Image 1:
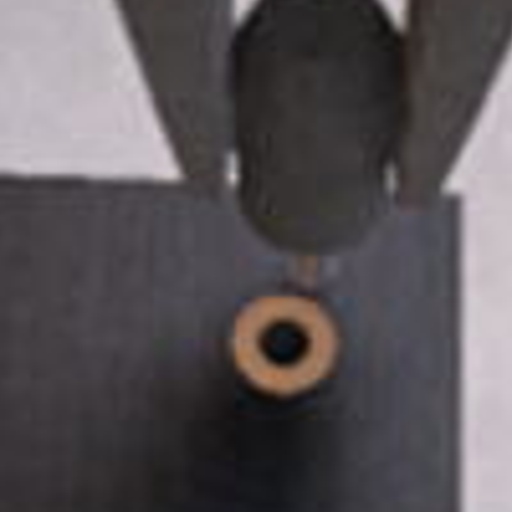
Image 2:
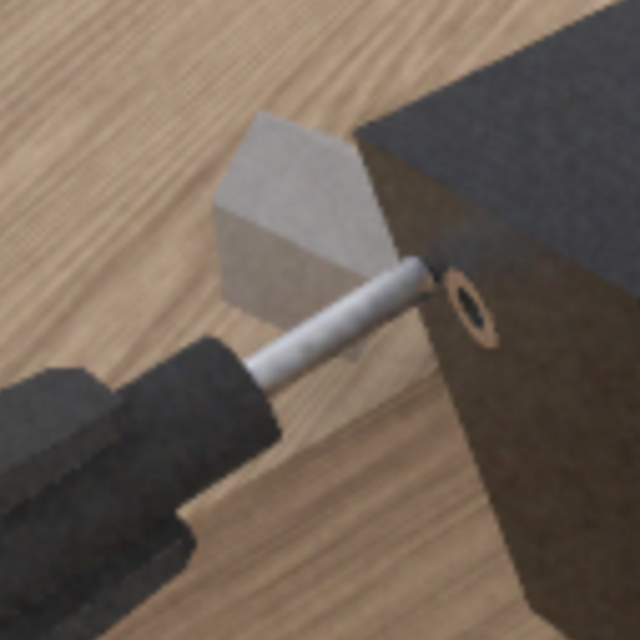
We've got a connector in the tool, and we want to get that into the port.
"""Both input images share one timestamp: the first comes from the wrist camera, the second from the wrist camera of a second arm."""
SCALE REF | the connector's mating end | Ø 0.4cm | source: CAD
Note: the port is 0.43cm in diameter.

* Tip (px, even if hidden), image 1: [309, 266]
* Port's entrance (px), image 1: [284, 343]
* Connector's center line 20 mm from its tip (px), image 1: [313, 174]
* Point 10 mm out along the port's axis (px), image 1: [291, 295]
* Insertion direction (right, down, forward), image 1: [-0.05, 0.22, 0.97]
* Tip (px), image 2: [428, 270]
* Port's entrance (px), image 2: [471, 309]
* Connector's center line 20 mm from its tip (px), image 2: [219, 403]
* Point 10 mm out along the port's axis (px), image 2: [364, 368]
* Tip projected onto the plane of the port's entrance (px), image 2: [430, 269]
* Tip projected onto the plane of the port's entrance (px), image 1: [309, 267]
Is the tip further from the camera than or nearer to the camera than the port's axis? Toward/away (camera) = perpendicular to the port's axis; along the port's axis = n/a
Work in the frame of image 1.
Further
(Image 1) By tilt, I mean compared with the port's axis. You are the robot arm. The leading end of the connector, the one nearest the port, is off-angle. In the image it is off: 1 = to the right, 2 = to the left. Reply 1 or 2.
1
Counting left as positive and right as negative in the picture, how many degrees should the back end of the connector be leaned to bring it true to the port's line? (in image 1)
-3°
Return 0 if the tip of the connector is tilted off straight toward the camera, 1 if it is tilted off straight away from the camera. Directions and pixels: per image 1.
1
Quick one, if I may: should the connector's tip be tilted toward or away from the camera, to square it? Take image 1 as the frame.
Toward
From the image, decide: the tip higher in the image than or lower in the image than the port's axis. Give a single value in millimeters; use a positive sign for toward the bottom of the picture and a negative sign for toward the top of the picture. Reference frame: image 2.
-4.7
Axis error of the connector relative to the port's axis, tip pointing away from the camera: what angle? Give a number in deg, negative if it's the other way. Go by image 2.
2
